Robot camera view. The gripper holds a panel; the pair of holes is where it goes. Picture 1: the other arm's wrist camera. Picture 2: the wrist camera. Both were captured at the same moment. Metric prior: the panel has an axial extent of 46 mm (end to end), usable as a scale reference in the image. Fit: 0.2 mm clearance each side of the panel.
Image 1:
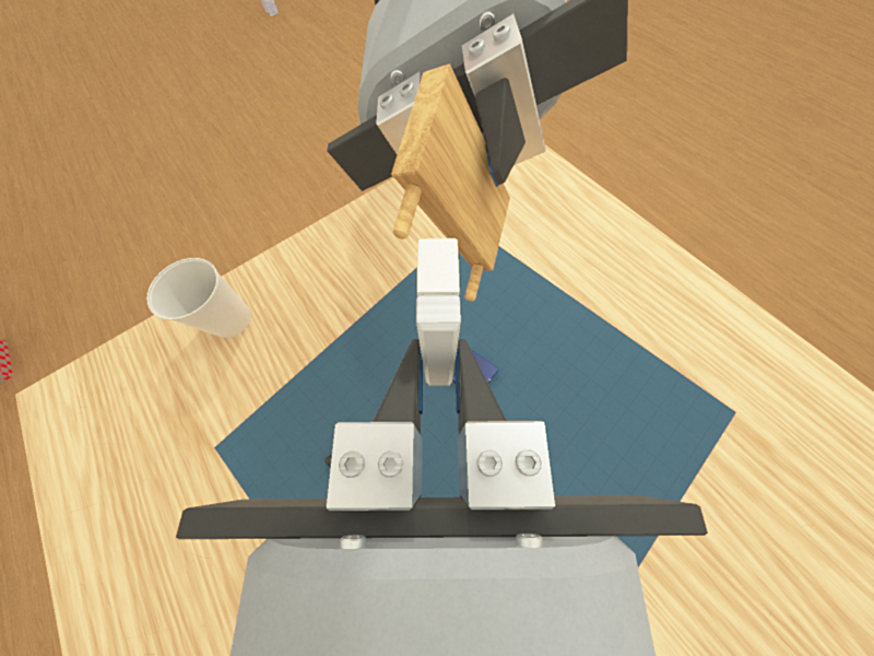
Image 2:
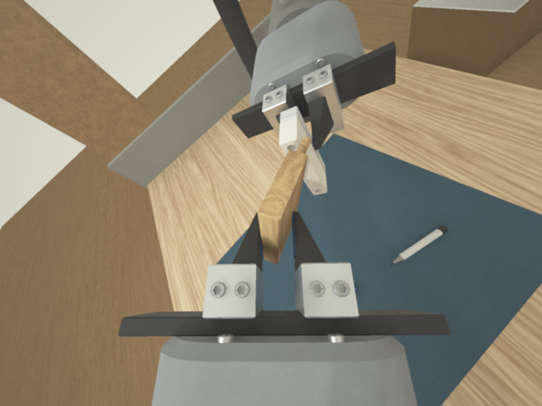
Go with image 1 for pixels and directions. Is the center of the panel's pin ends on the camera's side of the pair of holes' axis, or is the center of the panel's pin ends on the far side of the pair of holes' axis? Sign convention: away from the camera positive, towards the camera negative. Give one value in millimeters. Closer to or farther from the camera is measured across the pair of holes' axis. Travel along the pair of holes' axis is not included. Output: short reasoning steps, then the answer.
Image 1: leading end at [441, 274], pair of holes at [438, 293]
Image 2: leading end at [301, 171], pair of holes at [307, 172]
Let g be the gap along the axis, d the offset away from image 1's camera, and s the offset to the right in image 1
s ≈ 1.1 mm
In image 1 it looks 5.9 mm out along the axis: 0.87 g - 0.49 d = 5.9
In image 2 it looks -0.9 mm out along the axis: 0.82 g + 0.55 d + 0.18 s = -0.9
Solving: g = 3.1 mm, d = -6.6 mm
So: -6.6
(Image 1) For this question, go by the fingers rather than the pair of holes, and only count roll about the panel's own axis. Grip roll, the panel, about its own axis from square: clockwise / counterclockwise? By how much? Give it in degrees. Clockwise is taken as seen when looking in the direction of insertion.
2° clockwise
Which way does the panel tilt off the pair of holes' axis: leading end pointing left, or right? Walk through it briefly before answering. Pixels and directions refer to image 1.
Leading end at [441, 274]
30 mm back along its center line: [464, 188]
If it were straight, that would be at [440, 199]
The difference has a component of 23.6 px right
At about 2.99 px/mm, that's 23.6 / 2.99 = 7.9 mm
Its rear end leans asin(7.9 / 30) = 15° that way, so its leading end points left
So: left
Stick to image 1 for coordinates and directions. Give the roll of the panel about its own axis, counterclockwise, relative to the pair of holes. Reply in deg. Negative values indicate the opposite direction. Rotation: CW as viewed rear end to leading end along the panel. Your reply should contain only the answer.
-27
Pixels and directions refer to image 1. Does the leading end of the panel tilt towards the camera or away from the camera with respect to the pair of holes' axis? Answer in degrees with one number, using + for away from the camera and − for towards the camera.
13
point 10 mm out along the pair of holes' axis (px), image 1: [437, 267]
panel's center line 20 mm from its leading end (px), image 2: [289, 199]
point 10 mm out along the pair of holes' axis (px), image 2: [307, 187]
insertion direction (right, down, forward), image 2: [0.05, -0.89, 0.45]
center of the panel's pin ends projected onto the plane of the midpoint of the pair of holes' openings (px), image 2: [301, 166]
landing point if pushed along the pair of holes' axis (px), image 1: [441, 282]
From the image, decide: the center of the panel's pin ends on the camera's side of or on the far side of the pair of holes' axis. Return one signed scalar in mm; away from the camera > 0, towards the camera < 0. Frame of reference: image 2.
-5.8
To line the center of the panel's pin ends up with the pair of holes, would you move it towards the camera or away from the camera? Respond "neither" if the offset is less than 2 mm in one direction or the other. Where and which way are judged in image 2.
away
